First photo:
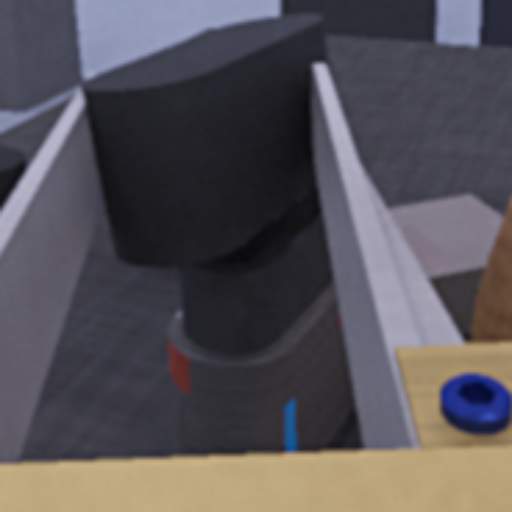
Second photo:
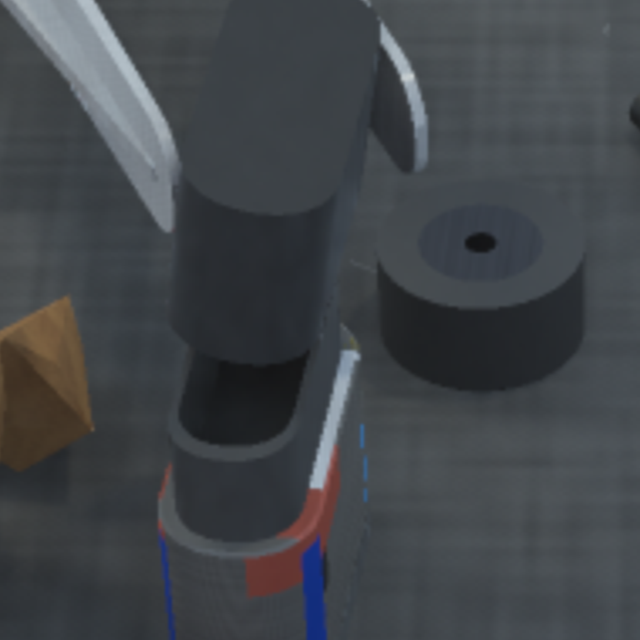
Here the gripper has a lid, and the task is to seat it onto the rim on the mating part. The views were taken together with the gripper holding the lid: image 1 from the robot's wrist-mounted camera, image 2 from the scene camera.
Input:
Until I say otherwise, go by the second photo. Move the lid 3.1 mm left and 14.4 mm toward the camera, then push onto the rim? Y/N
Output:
No. Tilt the lid's back end 8° left and 2° away from the camera, pivoting on its lower end. Then make that move, and slide it straight on.
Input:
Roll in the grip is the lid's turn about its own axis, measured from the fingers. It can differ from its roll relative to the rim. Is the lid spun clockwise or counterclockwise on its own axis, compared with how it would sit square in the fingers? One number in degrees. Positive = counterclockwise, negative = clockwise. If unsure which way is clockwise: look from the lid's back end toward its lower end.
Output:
-31
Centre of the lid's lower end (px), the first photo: [239, 200]
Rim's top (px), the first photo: [276, 210]
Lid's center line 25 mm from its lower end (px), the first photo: [217, 70]
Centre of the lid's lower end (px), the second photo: [266, 243]
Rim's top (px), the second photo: [254, 345]
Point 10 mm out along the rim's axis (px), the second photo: [250, 294]
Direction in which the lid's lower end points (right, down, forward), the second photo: [-0.16, 0.67, 0.72]
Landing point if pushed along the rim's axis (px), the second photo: [269, 285]
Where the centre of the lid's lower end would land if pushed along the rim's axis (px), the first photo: [240, 240]
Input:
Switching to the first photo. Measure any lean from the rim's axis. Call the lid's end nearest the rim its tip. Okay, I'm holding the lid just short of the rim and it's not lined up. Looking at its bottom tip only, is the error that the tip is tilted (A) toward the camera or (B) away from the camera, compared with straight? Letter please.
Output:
A
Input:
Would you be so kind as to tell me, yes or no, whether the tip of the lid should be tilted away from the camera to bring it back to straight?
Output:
Yes
